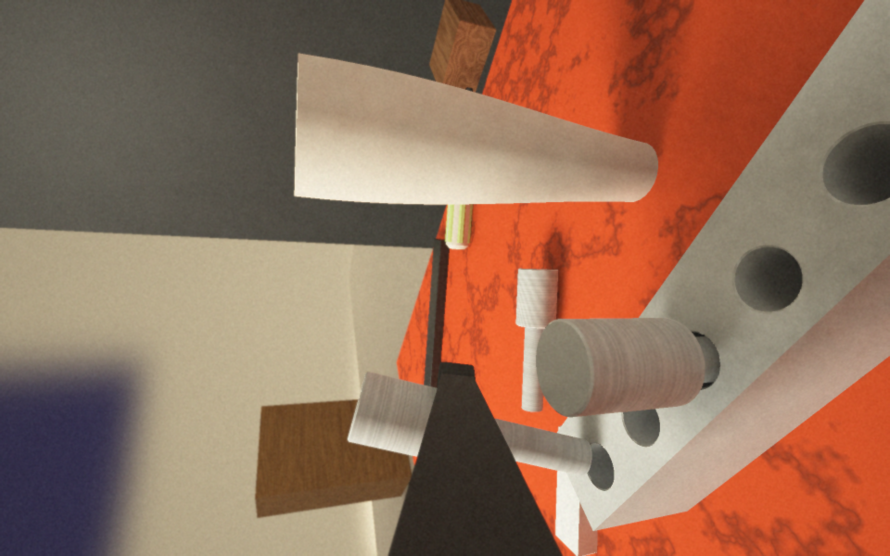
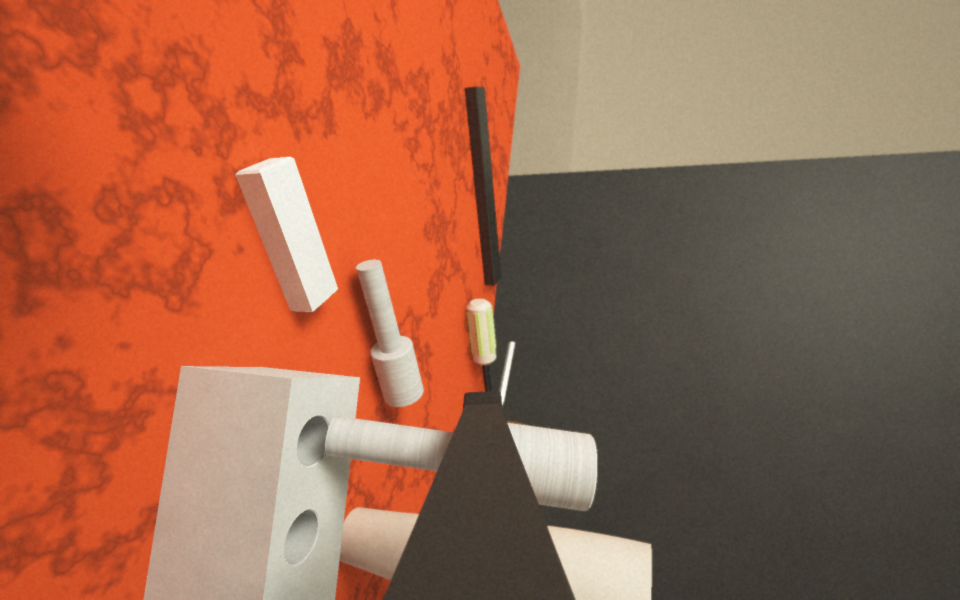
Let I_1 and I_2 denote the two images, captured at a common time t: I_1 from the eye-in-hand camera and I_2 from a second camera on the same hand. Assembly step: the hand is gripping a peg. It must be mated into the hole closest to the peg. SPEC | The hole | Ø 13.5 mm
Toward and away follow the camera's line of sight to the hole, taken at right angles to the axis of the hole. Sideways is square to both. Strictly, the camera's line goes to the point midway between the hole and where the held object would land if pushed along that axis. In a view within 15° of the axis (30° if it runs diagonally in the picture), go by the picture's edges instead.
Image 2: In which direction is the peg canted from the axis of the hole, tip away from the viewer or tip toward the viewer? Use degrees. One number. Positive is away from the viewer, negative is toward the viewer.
-18
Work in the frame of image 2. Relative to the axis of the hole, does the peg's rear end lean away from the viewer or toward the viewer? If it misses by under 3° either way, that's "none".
away
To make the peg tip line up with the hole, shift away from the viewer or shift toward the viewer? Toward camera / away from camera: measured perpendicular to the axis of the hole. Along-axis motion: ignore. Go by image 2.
toward
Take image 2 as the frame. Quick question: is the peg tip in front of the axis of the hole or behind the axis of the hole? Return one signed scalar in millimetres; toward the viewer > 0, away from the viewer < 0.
-4
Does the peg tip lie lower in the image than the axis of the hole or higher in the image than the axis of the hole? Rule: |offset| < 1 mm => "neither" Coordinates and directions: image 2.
higher
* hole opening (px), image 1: (598, 465)
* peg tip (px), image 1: (582, 457)
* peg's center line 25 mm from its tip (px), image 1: (509, 440)
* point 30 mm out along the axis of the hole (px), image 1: (513, 478)
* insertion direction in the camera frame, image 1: [0.94, 0.02, 0.34]
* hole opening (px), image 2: (314, 441)
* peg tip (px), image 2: (332, 435)
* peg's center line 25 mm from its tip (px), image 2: (418, 447)
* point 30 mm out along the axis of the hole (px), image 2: (409, 456)
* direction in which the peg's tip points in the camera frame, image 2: [-0.99, -0.13, 0.03]
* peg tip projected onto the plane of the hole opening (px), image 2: (324, 434)
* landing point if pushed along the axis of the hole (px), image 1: (590, 456)
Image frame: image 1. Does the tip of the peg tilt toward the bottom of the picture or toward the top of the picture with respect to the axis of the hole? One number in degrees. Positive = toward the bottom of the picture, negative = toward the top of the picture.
+18
